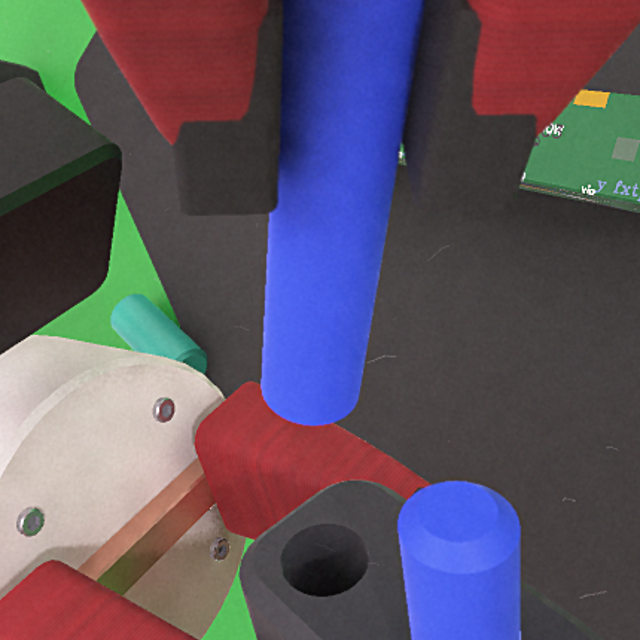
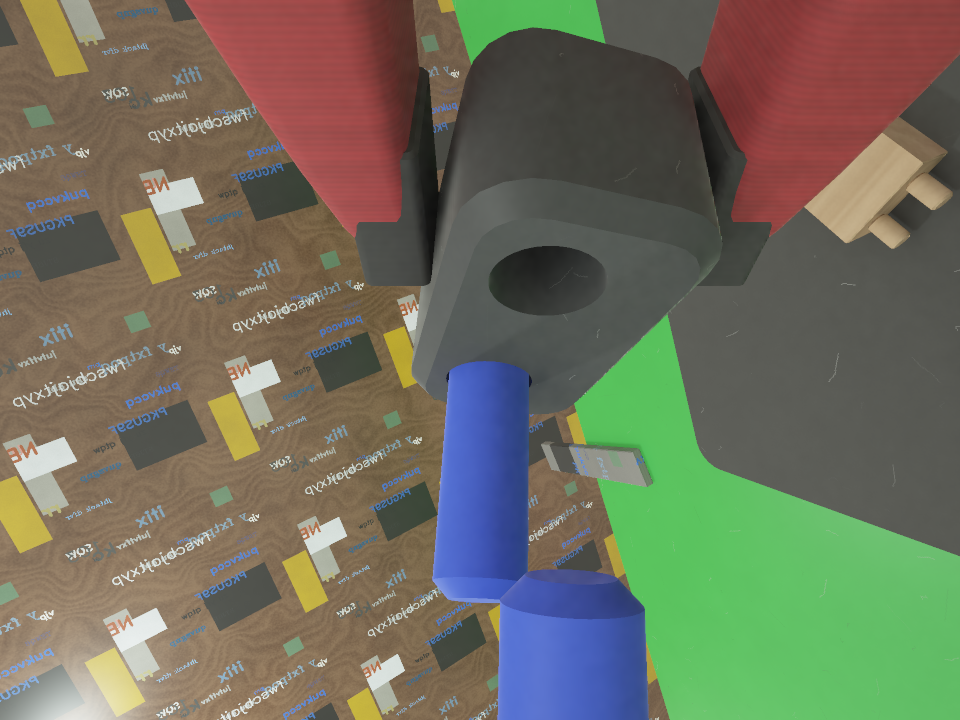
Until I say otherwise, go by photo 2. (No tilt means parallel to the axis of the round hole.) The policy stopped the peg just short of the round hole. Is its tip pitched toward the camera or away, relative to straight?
Its tip is pitched toward the camera.
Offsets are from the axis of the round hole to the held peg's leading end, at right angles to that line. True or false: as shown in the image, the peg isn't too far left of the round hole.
True
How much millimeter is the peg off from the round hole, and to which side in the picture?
2 mm to the right
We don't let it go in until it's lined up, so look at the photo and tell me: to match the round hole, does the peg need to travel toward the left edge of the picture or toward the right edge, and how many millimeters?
Toward the left edge, 2 mm
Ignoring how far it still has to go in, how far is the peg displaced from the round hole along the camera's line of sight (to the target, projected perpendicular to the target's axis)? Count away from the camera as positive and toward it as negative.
+1 mm
